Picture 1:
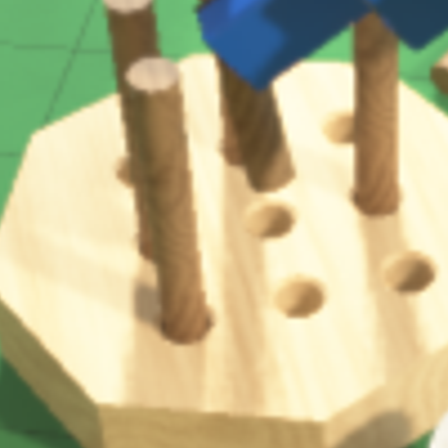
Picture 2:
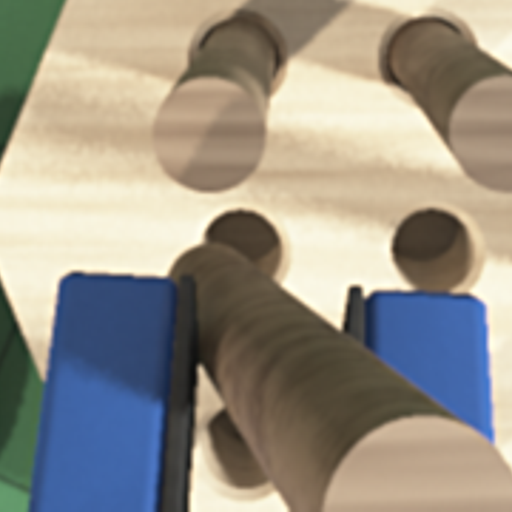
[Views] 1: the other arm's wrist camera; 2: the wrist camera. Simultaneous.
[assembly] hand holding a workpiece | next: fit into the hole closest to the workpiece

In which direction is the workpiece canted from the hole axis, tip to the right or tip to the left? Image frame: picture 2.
Left

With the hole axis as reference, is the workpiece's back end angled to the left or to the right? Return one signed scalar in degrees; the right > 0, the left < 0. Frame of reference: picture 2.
10

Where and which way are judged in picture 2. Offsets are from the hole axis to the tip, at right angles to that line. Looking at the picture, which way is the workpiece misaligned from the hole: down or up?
Up

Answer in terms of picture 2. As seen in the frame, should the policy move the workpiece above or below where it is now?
Below

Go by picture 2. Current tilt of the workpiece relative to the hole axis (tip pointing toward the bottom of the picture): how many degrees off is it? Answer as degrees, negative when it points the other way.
7

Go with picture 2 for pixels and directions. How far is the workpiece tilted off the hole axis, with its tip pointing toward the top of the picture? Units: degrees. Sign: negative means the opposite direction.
-7

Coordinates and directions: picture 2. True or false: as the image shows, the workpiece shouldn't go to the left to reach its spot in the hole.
True
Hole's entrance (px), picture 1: [298, 296]
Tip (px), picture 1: [271, 178]
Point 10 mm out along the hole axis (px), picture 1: [296, 259]
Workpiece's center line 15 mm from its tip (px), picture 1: [253, 107]
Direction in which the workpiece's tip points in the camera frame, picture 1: [0.19, 0.77, 0.61]
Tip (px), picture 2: [209, 290]
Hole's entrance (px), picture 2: [240, 252]
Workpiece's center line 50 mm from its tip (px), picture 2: [306, 397]
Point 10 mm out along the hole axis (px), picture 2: [237, 273]
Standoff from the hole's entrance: 33.2 mm
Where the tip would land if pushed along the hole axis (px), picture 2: [225, 217]
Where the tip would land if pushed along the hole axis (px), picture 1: [280, 307]
